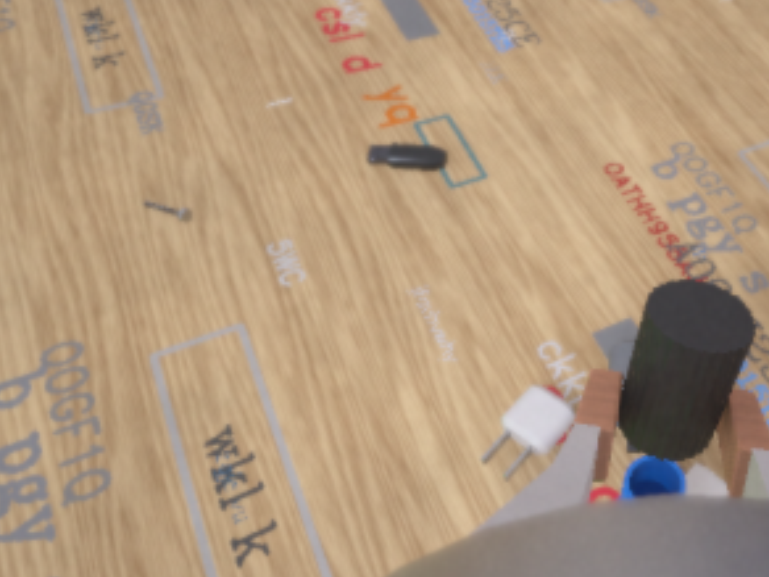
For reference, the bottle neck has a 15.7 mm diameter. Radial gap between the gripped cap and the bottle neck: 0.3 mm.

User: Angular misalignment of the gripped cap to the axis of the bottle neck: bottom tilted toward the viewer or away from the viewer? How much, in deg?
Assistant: 18° toward
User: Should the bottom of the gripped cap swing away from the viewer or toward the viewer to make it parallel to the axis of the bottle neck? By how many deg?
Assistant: 18° away
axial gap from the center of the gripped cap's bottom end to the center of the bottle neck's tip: 36.6 mm
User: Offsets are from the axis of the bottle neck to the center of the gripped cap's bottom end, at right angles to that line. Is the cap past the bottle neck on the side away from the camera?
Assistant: No
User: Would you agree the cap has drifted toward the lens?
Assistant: Yes
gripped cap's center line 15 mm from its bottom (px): (683, 368)
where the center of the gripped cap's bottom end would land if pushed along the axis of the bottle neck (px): (647, 485)
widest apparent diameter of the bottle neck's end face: 63 px
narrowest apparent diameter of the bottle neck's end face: 60 px
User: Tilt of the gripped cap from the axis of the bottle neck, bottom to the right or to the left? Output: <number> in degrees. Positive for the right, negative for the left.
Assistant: -2
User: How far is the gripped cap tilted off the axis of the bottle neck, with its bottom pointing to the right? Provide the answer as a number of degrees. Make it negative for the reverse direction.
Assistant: -2
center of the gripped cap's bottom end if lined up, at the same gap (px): (674, 419)
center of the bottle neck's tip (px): (655, 483)
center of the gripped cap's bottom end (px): (665, 421)
